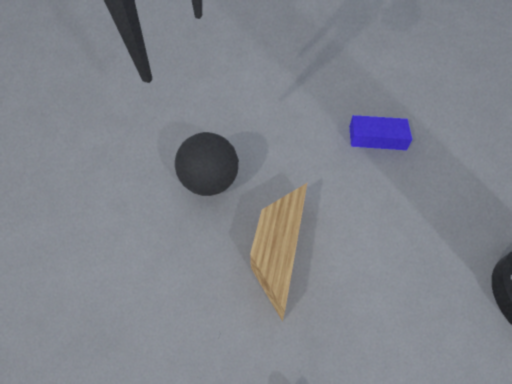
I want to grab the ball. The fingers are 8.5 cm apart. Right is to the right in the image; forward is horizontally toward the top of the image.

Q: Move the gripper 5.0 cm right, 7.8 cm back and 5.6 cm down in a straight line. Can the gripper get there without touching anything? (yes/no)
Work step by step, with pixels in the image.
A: Path of the gripper's tip: [175, 46] to [241, 172]
Height above the table: 13.9 cm to 8.3 cm
Nothing is in the way.
Answer: yes
